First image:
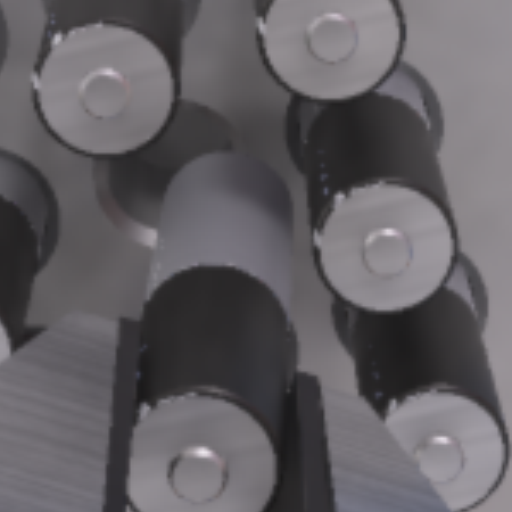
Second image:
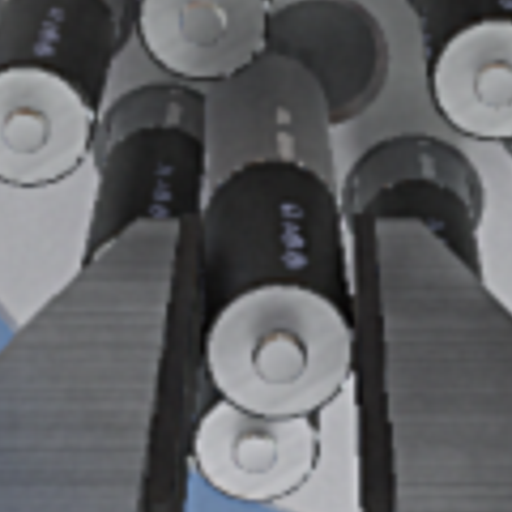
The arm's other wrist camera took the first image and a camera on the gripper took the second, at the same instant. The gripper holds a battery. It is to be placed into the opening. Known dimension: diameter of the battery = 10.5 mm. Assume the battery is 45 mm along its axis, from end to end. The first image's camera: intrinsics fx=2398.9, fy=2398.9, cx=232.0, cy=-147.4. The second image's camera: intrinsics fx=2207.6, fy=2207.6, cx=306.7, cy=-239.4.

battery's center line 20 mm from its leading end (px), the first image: (216, 312)
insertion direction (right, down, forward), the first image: [0.00, -0.21, 0.98]
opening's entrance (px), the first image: (172, 174)
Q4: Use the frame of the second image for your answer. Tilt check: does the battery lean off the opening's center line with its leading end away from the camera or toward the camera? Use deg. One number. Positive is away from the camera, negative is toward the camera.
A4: +1
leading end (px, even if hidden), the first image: (228, 212)
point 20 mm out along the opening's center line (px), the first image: (166, 264)
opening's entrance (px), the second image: (316, 59)
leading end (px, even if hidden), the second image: (265, 109)
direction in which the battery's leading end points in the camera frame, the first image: [0.04, -0.21, 0.98]
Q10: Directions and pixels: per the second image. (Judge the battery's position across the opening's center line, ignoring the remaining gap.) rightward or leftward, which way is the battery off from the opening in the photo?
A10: leftward
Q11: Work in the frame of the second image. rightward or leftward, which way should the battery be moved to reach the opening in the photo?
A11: rightward
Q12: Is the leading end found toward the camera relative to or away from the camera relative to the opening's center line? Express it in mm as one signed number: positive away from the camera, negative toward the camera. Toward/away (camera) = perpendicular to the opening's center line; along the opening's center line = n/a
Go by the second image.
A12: +1.4
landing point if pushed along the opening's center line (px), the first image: (227, 176)
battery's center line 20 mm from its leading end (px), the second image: (270, 204)
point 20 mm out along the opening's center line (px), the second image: (317, 149)
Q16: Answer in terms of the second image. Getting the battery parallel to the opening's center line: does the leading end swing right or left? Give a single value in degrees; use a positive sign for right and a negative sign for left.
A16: +2
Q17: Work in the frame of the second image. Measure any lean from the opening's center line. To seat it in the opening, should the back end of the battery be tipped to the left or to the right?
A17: left
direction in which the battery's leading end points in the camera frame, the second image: [-0.04, -0.22, 0.98]
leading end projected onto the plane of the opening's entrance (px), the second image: (267, 72)
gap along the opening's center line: 8.4 mm
